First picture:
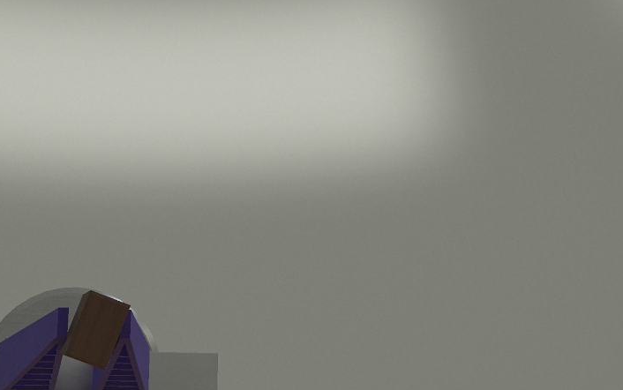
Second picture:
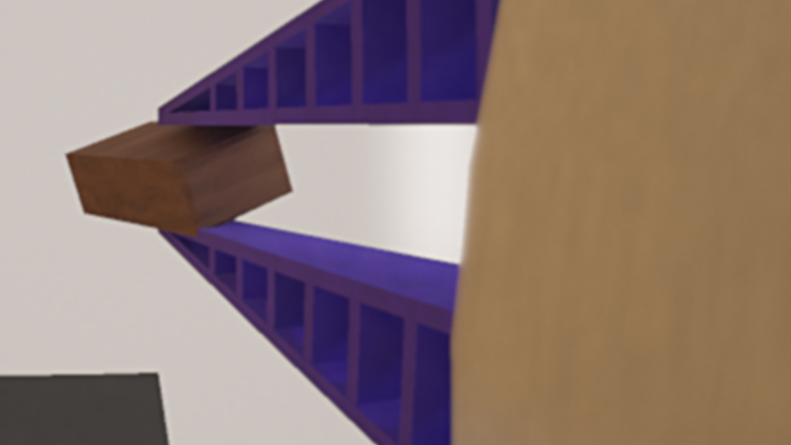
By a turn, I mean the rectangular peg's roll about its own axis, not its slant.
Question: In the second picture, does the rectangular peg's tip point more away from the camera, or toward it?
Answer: away

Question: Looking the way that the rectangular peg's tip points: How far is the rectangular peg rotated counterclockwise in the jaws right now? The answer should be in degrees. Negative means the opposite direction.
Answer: +19

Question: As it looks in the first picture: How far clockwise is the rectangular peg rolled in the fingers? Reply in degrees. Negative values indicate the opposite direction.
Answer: +19

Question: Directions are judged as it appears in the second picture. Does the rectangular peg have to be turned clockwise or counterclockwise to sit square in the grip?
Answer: clockwise

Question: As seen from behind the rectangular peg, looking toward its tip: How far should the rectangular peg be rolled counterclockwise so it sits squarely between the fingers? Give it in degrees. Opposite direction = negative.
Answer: -19
